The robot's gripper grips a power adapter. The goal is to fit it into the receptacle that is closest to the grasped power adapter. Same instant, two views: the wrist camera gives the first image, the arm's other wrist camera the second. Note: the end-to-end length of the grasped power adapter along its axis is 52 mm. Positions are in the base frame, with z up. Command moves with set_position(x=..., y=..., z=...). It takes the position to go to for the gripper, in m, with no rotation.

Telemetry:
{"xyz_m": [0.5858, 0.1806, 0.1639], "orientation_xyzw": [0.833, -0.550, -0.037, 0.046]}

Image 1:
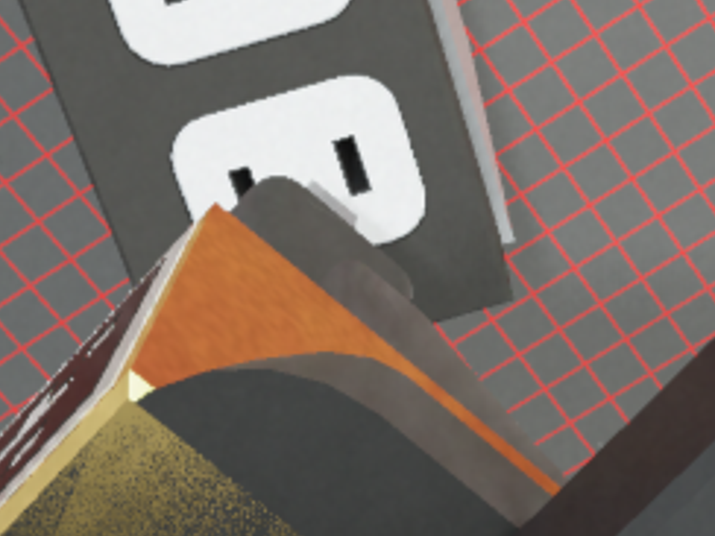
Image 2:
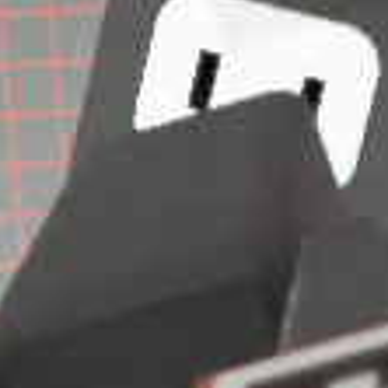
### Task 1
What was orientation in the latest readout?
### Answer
[0.833, -0.550, -0.037, 0.046]
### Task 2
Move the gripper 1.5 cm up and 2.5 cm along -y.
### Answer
set_position(x=0.5858, y=0.1556, z=0.1789)
